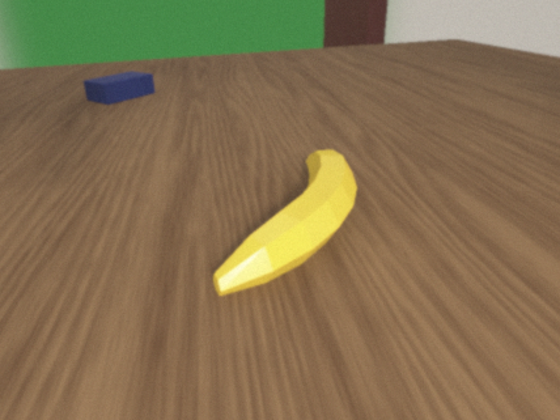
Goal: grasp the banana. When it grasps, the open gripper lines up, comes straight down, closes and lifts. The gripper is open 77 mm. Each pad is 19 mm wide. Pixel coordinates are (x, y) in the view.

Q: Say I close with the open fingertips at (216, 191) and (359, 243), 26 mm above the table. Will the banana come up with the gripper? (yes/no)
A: no
